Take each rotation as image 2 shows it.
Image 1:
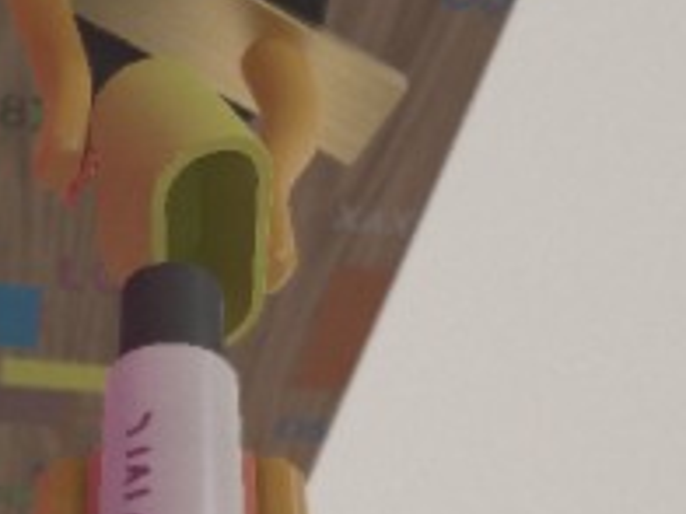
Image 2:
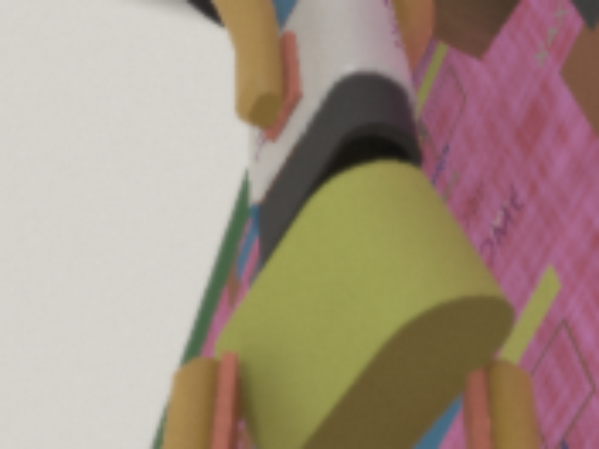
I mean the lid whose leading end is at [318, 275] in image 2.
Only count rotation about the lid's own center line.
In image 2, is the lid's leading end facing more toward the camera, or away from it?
Away

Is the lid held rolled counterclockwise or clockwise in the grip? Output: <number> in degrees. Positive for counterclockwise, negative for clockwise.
-33
